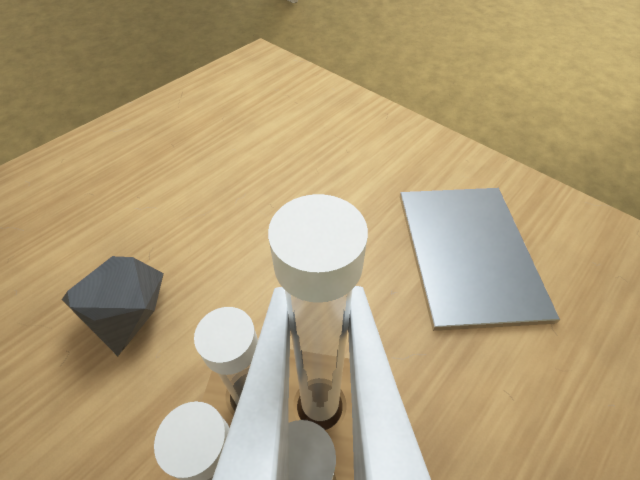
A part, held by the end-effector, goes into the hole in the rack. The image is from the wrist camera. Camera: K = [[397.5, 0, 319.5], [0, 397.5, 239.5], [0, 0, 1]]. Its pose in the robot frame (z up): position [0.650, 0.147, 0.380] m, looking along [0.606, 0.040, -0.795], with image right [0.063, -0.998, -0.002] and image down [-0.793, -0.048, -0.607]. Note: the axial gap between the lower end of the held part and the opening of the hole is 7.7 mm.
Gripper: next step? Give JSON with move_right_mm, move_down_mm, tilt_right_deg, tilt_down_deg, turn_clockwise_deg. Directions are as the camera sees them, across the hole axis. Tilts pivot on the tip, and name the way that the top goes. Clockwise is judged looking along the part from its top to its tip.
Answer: {"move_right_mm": -0.1, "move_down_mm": -0.8, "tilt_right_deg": 0, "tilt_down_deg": 0, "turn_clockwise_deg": 0}

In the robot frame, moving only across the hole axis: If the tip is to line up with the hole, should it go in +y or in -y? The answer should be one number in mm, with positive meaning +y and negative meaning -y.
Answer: 0.2

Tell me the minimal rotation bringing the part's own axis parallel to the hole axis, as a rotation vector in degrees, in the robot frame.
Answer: [0, 0, 0]

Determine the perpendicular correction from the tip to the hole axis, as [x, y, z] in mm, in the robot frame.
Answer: [0.8, 0.2, 0.0]

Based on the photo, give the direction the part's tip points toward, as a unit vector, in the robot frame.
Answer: [0.00, 0.00, -1.00]
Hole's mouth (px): (319, 405)
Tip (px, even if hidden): (320, 401)
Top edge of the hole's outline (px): (319, 381)
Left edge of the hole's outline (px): (296, 405)
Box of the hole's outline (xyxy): [296, 381, 342, 429]
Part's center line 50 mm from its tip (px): (319, 350)
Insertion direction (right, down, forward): [0.00, 0.61, 0.79]
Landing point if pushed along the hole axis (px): (320, 407)
